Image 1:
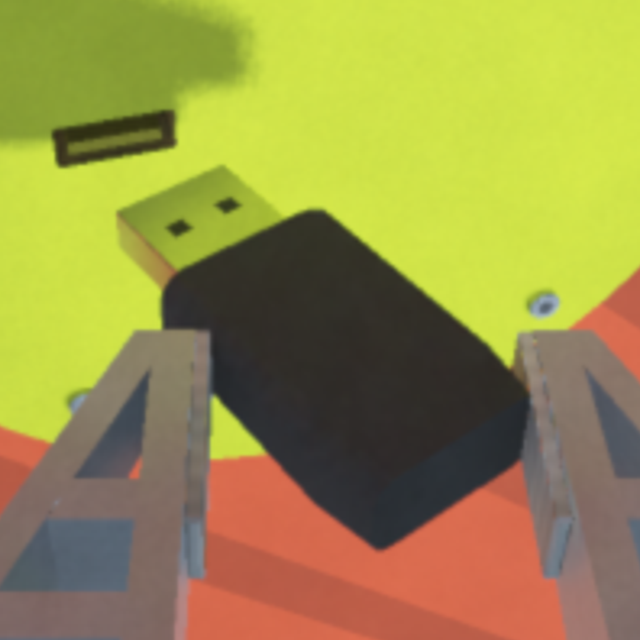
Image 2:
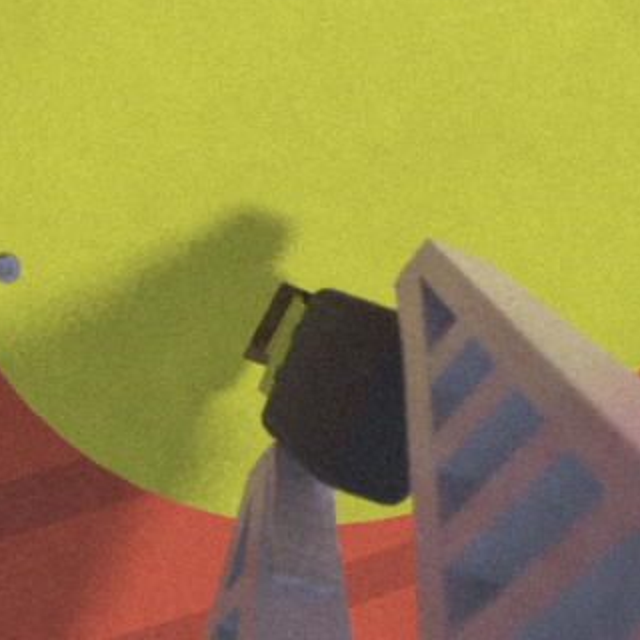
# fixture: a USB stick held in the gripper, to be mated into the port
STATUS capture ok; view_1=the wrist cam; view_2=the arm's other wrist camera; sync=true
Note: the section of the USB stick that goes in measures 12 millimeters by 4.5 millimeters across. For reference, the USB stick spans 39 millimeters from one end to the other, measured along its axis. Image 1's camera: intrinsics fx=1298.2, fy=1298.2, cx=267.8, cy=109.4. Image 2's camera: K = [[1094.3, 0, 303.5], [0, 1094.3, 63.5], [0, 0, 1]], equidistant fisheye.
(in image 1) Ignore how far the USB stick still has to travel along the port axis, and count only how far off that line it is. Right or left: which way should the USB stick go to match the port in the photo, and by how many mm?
Left, 3 mm
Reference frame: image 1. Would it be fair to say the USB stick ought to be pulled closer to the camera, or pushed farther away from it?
pushed
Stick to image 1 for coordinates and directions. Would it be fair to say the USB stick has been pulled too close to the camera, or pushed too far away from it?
pulled
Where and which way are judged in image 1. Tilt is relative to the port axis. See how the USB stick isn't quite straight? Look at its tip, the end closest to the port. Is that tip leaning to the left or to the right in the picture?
Left
